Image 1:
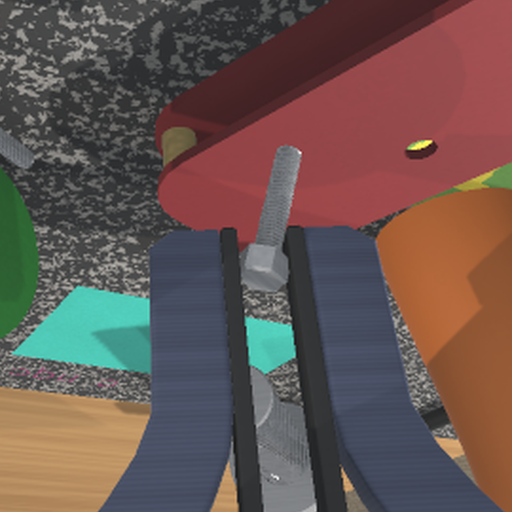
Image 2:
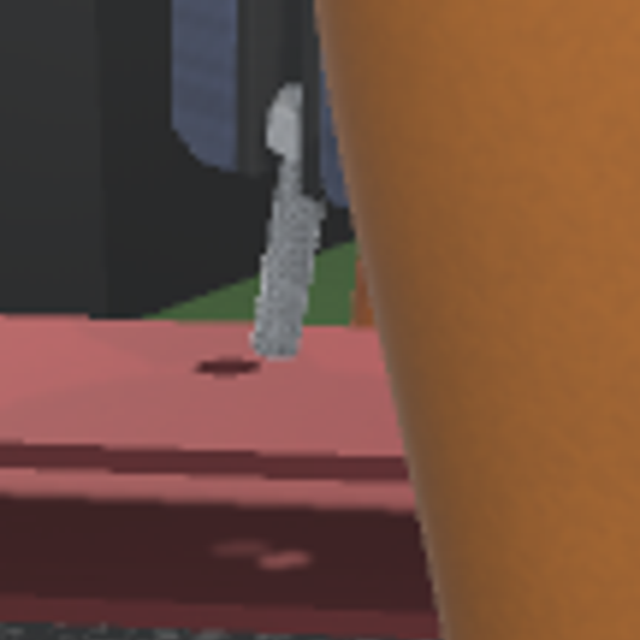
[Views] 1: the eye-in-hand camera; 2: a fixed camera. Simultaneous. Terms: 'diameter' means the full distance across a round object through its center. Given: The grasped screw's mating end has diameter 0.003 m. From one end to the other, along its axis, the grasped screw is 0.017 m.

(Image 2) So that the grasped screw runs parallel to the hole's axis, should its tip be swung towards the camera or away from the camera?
towards

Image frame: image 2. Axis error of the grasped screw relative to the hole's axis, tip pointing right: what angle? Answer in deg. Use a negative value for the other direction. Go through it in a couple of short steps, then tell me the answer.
Tip at (274, 348)
10 mm back along its center line: (298, 205)
If it were straight, that would be at (270, 187)
The difference has a component of 27.7 px right
At about 16.69 px/mm, that's 27.7 / 16.69 = 1.7 mm
Its rear end leans asin(1.7 / 10) = 10° that way, so its tip points left
Answer: -10

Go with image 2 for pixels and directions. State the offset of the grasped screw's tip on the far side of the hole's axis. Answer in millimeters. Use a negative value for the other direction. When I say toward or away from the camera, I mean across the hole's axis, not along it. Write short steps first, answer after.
Image 2: tip at (274, 348), hole at (227, 367)
Image 1: tip at (288, 153), hole at (420, 150)
Let g be the gap along the axis, d the offset away from image 2's camera, and s the offset to the right in image 2
s ≈ 3.0 mm
In image 2 it looks 1.1 mm out along the axis: 0.97 g + 0.24 d = 1.1
In image 1 it looks -13.9 mm across the axis (right is positive): 0.52 d - 0.86 s = -13.9
Solving: g = 6.5 mm, d = -21.8 mm
Answer: -21.8
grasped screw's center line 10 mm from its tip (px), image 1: (272, 224)
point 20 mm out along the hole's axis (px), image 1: (467, 288)
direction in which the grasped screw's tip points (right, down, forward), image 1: [0.27, -0.75, 0.60]
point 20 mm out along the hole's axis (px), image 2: (217, 63)
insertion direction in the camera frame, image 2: [0.00, 0.96, 0.28]
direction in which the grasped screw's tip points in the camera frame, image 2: [-0.19, 0.84, 0.52]
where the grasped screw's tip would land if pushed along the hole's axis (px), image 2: (277, 451)
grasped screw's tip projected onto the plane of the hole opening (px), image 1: (280, 110)
